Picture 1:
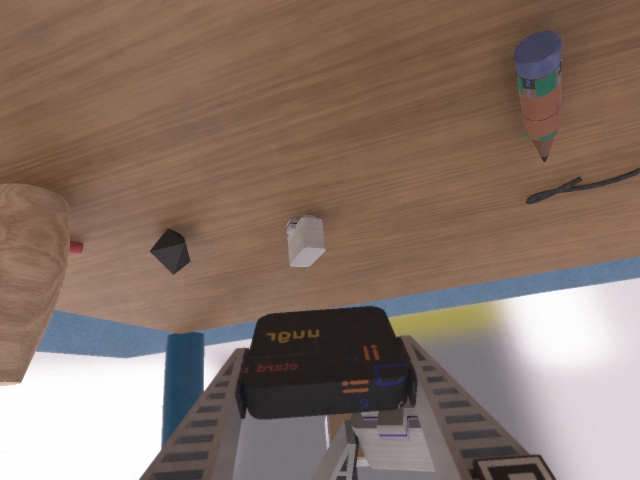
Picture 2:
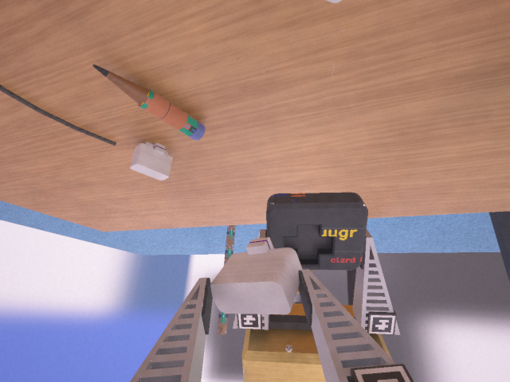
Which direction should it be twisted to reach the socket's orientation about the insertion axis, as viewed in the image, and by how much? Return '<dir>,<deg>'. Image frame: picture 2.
clockwise,19
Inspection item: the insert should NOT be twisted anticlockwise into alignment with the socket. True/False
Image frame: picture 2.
True
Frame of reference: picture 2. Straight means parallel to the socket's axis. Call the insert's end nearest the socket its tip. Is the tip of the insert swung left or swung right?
It's swung right.
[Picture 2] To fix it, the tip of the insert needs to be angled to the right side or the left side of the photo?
It needs to be angled to the left side.
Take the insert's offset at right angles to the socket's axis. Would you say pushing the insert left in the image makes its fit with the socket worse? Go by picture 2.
Yes
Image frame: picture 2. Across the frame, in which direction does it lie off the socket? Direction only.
left
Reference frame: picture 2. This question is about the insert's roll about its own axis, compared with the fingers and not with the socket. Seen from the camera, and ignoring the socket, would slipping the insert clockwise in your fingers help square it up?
Yes
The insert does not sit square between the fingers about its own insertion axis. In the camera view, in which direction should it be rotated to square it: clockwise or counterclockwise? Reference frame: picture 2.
Clockwise
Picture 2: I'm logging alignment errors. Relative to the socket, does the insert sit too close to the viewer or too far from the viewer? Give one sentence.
It sits too close to the viewer.
